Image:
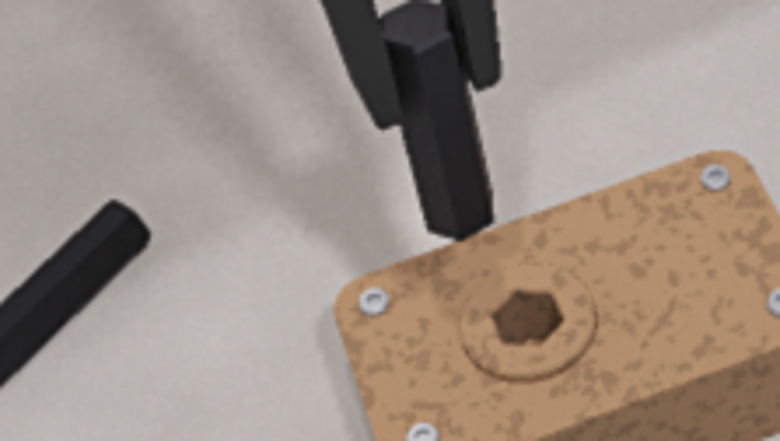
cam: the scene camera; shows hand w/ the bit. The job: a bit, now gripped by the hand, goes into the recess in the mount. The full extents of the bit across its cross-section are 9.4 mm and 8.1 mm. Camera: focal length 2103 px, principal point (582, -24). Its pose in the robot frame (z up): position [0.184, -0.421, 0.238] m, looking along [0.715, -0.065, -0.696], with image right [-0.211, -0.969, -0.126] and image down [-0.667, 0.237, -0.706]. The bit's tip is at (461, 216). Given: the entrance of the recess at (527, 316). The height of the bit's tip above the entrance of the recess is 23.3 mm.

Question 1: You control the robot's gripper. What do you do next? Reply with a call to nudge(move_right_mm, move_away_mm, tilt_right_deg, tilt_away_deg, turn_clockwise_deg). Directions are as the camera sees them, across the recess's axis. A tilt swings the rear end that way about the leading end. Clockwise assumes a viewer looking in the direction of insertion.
nudge(4.9, 0.6, -1, -2, -16)
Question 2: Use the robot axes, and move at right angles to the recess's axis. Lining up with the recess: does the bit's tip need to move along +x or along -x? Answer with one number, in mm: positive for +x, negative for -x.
0.7
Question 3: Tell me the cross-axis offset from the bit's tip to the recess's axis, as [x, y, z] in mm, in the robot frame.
[0.7, -4.9, 0.0]
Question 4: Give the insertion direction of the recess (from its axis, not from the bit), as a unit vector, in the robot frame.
[0.00, 0.00, -1.00]
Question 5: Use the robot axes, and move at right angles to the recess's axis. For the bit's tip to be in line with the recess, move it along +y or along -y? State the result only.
-y
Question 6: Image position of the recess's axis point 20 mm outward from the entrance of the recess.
(503, 219)
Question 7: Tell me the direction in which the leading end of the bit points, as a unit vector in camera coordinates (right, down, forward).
[0.12, 0.73, 0.67]
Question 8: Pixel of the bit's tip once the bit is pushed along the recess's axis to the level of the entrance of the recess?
(491, 330)
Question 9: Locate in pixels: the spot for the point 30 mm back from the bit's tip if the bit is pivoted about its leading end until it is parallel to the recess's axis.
(415, 45)
